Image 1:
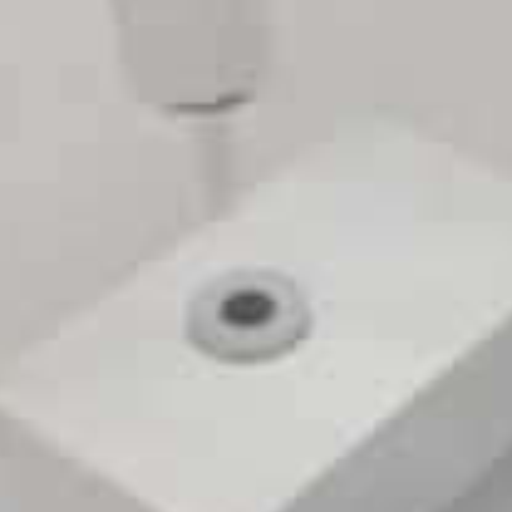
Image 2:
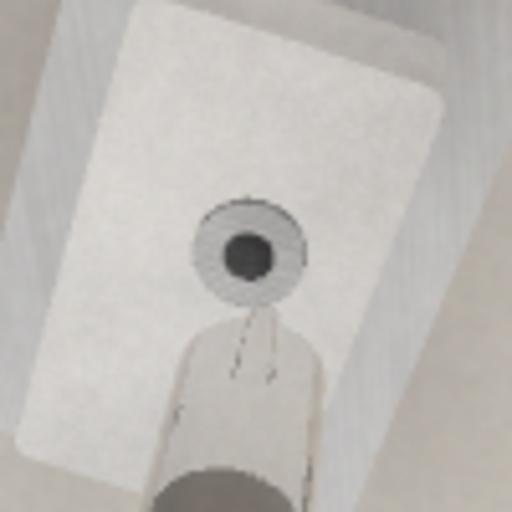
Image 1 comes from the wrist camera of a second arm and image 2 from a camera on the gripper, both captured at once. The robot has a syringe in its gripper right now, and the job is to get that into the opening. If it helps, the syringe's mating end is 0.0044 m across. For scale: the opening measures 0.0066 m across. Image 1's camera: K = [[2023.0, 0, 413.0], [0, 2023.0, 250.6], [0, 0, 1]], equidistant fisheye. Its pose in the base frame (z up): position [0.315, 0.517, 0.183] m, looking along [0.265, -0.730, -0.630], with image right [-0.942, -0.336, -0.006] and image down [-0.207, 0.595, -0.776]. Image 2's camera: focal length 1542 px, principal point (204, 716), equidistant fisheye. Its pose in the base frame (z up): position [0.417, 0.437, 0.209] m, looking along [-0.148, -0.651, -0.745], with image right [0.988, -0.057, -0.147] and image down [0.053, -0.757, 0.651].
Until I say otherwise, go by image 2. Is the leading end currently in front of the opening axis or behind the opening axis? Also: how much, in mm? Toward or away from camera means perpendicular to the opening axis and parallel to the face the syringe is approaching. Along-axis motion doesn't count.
Behind, 1 mm
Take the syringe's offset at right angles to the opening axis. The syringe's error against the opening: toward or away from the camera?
Away
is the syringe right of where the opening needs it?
yes
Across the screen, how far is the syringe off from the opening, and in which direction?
4 mm to the right
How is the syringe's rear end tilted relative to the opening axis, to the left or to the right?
Right
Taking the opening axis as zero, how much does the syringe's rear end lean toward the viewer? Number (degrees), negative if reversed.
3
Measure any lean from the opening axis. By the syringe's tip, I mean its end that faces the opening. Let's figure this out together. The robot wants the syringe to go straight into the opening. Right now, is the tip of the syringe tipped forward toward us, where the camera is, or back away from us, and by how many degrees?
Back away from us, 3 degrees.
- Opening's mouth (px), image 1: (248, 308)
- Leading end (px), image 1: (224, 208)
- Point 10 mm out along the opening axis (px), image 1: (242, 240)
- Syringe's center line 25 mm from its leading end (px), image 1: (194, 23)
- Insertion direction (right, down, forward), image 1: [0.01, 0.78, 0.63]
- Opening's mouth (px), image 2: (248, 256)
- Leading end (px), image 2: (263, 315)
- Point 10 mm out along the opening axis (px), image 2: (238, 290)
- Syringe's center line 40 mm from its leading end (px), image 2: (233, 480)
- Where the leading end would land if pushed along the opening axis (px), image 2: (274, 274)
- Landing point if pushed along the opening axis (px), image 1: (231, 290)
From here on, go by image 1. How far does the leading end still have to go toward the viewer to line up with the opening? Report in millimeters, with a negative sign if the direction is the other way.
4
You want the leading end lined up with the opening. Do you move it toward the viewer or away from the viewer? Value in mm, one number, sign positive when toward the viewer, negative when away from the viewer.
4
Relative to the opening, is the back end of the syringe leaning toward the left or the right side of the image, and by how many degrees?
Toward the left side, 4 degrees
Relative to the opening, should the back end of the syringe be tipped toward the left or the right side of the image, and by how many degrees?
Toward the right side, 4 degrees
